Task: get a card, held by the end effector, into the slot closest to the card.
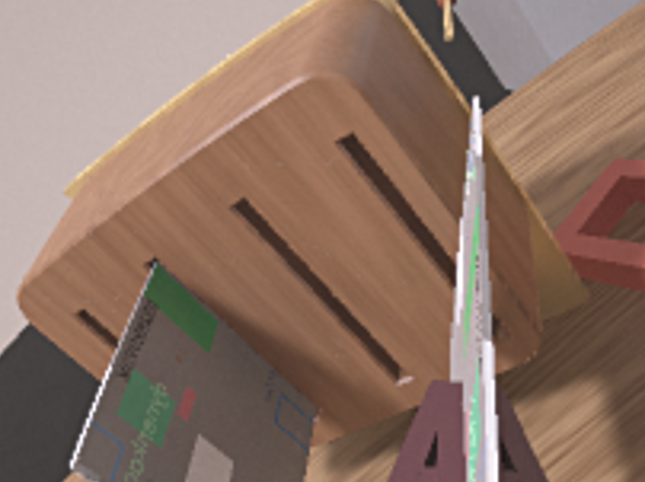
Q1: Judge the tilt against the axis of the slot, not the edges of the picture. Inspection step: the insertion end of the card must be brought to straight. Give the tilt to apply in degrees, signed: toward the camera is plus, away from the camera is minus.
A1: 4°
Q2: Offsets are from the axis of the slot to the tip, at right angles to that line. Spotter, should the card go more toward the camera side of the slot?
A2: No
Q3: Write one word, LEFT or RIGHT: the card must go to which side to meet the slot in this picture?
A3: LEFT
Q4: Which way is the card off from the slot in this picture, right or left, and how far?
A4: Right, 5.7 mm
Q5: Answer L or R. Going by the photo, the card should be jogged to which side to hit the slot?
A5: L
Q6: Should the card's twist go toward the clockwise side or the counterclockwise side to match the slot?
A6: counterclockwise
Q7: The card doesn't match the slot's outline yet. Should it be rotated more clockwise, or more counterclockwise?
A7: It should be rotated more counterclockwise.
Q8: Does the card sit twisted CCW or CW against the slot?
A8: It sits twisted 35° CW.
